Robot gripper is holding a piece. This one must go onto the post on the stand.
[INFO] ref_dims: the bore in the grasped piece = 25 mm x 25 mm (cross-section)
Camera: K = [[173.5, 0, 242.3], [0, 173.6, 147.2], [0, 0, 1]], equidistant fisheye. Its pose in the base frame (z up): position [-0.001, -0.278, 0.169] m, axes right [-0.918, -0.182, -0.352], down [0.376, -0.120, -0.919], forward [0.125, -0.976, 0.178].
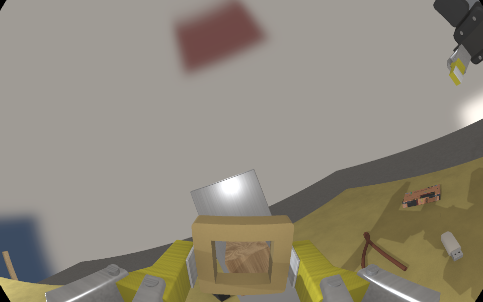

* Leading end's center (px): [242, 254]
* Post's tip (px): [255, 273]
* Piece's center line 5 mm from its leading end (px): [242, 260]
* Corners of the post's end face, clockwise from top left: [224, 263], [269, 247], [283, 281], [241, 296]
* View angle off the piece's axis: 35.1°
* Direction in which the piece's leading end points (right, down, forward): [0.00, 0.00, 1.00]
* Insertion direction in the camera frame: [-0.07, 0.22, 0.97]
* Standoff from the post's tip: 8 mm
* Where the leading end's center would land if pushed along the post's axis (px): [241, 248]
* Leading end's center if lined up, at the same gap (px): [257, 280]

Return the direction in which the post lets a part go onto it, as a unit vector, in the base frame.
[0.27, -0.96, 0.00]

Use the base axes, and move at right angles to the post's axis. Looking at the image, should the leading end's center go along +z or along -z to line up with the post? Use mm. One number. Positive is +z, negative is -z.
-17

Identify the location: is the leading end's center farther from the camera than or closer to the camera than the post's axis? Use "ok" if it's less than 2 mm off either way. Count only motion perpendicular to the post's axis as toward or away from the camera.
Closer

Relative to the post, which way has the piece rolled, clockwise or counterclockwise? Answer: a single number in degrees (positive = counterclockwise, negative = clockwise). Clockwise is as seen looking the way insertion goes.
-20.2

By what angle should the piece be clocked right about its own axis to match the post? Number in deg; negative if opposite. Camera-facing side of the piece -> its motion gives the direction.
-20.2

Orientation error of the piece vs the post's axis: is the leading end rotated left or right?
Right

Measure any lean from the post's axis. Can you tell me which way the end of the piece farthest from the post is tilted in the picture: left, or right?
Left

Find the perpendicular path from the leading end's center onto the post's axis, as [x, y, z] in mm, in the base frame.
[-1.0, -0.3, -17.3]

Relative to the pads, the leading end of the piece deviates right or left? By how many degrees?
0.0°

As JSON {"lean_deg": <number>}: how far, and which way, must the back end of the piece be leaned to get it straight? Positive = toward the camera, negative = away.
{"lean_deg": 11.4}

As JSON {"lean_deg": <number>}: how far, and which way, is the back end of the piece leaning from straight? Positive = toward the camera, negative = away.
{"lean_deg": -11.4}
